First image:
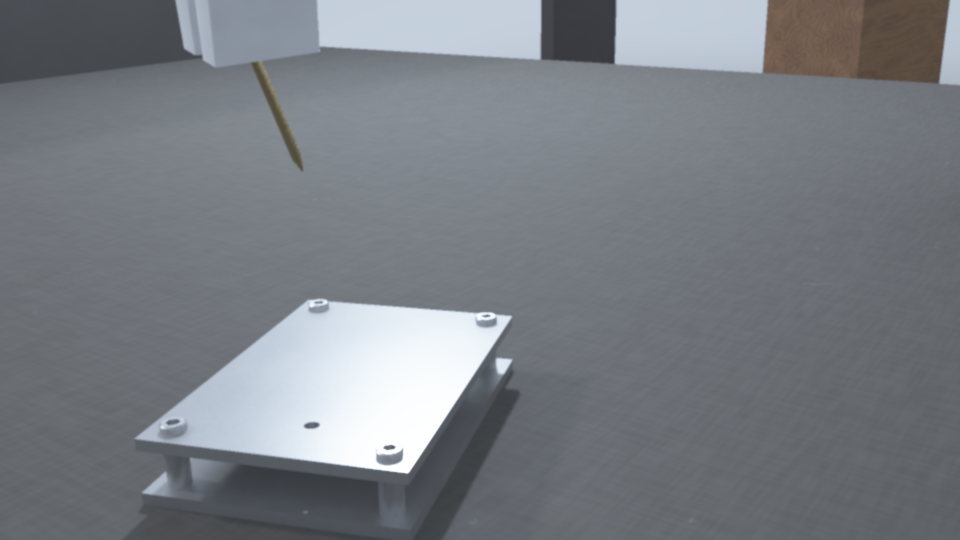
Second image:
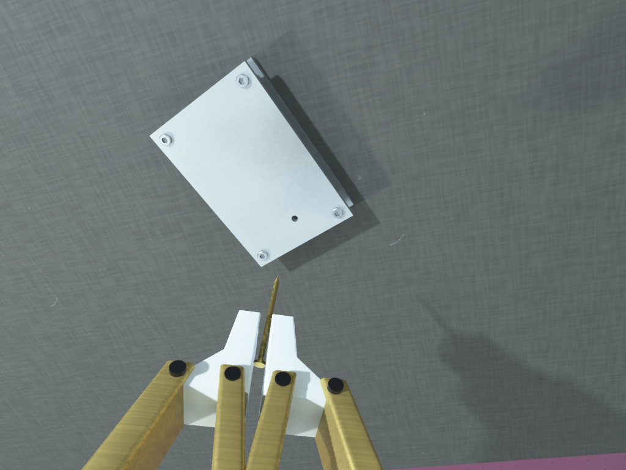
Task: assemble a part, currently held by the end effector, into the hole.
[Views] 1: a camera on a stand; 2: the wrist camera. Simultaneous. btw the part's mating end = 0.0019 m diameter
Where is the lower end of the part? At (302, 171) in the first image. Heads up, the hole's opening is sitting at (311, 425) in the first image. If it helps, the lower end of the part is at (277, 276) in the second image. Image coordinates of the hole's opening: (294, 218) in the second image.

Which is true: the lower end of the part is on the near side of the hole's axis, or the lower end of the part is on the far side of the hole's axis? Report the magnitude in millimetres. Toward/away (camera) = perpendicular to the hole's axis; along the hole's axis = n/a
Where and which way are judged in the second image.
Near side, 1.8 mm

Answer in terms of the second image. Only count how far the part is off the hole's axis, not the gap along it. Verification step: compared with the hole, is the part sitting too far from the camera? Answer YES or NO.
NO

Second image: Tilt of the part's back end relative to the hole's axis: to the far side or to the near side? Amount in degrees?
Far side, 19 degrees

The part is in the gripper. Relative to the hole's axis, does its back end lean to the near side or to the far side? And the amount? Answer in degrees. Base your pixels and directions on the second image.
Far side, 19 degrees
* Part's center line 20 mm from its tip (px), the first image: (260, 72)
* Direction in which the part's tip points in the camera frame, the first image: [0.29, 0.83, 0.48]
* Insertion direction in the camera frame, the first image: [0.01, 0.95, 0.32]
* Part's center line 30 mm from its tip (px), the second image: (262, 348)
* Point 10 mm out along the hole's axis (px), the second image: (292, 228)
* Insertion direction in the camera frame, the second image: [0.09, -0.49, 0.87]
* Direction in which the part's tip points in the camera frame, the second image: [0.12, -0.75, 0.65]
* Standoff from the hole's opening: 52.1 mm
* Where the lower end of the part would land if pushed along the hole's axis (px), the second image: (295, 215)
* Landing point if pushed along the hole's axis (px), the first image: (320, 423)
